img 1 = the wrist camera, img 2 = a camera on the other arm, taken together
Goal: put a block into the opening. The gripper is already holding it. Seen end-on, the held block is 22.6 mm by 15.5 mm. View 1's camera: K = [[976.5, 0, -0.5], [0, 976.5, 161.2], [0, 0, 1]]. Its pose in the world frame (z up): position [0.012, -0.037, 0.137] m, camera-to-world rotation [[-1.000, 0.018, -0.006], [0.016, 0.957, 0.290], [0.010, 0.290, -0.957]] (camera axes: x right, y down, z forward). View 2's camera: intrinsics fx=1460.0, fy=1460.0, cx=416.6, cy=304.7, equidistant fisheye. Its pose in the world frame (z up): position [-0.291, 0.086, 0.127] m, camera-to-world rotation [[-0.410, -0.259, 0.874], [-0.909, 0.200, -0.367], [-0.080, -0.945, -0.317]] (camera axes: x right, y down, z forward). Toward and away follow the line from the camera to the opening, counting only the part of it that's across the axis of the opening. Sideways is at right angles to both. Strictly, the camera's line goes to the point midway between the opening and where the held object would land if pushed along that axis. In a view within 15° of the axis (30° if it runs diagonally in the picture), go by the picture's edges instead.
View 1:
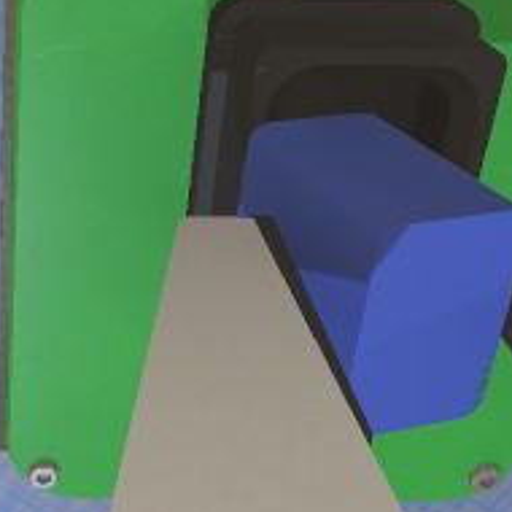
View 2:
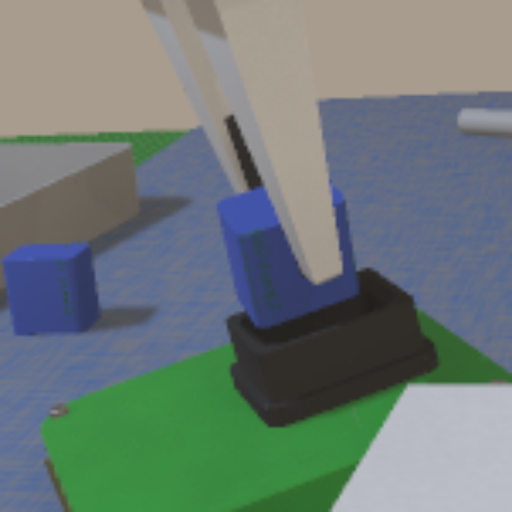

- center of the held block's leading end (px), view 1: [301, 213]
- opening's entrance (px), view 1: [357, 192]
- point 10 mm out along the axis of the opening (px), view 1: [390, 238]
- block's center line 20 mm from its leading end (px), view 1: [419, 316]
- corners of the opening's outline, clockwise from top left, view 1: [289, 81], [467, 84], [417, 292], [257, 290]
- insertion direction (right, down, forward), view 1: [-0.01, -0.43, 0.90]
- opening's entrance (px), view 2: [317, 309]
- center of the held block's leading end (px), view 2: [297, 292]
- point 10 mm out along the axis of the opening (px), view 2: [305, 263]
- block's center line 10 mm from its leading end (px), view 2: [289, 252]
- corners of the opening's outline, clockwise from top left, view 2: [245, 317], [359, 277], [391, 300], [271, 344]
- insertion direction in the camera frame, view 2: [0.21, 0.91, 0.36]
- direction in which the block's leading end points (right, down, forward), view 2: [0.11, 0.80, 0.58]
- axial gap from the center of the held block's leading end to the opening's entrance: 2.2 mm
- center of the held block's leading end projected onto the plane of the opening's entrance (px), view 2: [300, 302]
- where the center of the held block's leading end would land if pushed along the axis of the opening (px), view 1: [295, 203]
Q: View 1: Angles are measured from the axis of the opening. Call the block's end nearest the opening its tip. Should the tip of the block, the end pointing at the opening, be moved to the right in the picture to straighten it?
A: Yes
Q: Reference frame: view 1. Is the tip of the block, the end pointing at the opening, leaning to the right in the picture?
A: No
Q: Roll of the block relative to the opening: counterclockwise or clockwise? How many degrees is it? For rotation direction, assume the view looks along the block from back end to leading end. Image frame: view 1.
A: 0 degrees
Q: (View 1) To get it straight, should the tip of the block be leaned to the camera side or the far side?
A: Lean it 10° to the far side.
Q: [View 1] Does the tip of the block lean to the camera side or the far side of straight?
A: It leans to the camera side, by 10°.
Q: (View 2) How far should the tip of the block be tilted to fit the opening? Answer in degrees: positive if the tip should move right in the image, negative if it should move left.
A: +3°
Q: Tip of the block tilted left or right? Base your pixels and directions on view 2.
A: Left
